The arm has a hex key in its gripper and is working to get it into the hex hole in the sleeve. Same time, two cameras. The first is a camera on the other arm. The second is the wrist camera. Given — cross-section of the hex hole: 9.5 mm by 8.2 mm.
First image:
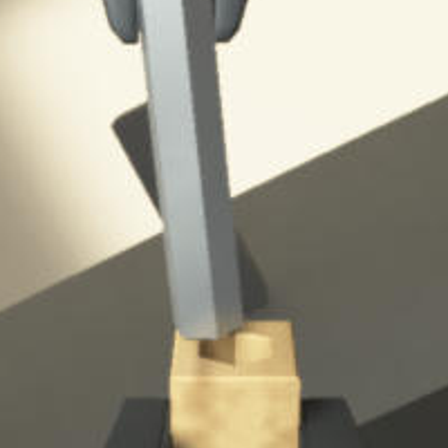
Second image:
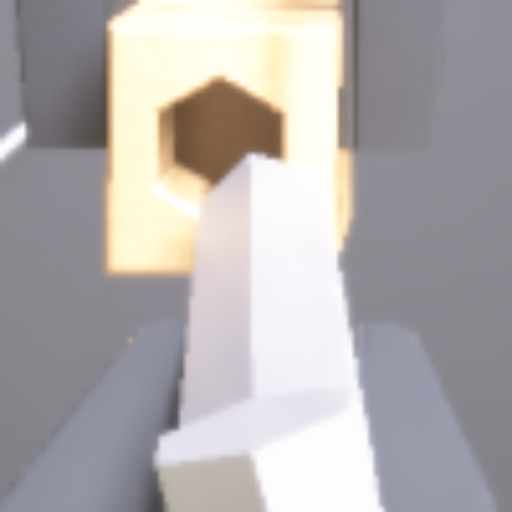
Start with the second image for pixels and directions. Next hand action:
Tilt the hex key's rear end 5° left, pivoting on its tip. Turn it 15° clockwise, as seen from its rear end. Shift the hex key 3.2 mm left and 4.3 mm up in the image. Then push it straight in.
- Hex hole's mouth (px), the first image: (234, 347)
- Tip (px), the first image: (209, 328)
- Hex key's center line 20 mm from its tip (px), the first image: (192, 175)
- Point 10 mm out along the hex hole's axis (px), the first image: (235, 270)
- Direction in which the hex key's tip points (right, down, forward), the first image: [0.09, 0.93, 0.36]
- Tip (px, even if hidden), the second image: (266, 219)
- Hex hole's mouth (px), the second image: (218, 151)
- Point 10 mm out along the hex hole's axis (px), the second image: (202, 174)
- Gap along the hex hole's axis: 0.5 mm
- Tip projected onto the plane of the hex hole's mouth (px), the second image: (267, 217)
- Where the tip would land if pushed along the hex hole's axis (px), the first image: (209, 332)
